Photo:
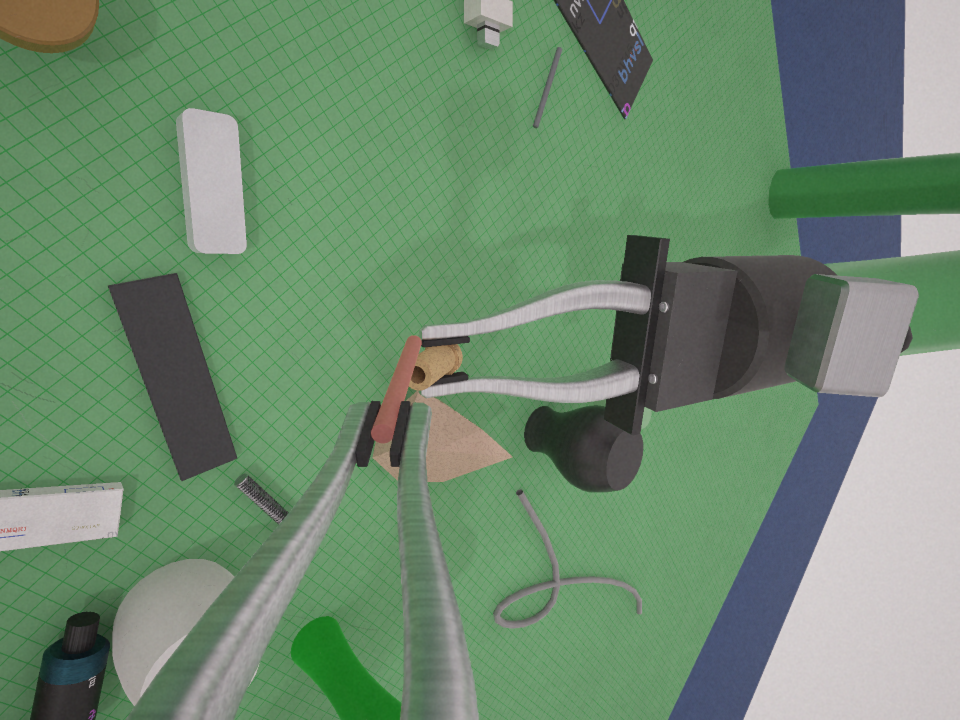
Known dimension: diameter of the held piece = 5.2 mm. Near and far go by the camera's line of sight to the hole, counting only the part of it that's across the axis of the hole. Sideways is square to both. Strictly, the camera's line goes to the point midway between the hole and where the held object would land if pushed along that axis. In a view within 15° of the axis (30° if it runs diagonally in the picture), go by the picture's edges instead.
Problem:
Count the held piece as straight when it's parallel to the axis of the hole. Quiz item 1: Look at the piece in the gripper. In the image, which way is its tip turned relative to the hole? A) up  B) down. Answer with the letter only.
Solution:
A
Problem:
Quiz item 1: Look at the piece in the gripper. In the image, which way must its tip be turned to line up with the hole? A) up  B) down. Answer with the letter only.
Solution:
B
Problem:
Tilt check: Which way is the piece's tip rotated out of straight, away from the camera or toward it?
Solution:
The tip is rotated 12.3° away from the camera.
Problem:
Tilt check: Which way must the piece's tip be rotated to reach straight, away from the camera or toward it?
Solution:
The tip must be rotated 12.3° toward the camera.
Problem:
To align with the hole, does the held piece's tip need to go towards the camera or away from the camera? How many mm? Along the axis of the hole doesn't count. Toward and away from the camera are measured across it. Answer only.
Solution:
away, 6 mm
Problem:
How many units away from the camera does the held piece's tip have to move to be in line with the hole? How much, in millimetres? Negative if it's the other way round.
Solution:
6
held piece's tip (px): (413, 342)
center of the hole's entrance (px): (416, 374)
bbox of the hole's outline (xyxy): [408, 365, 425, 383]
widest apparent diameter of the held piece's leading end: 15 px
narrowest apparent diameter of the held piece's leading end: 14 px
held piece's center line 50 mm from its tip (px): (389, 413)
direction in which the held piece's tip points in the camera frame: [0.00, -0.39, 0.92]
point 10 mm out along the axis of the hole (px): (403, 384)
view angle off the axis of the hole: 31.5°
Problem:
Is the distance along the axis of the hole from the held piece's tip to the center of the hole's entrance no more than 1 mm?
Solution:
yes
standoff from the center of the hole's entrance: 1 mm
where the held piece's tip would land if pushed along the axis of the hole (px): (415, 341)
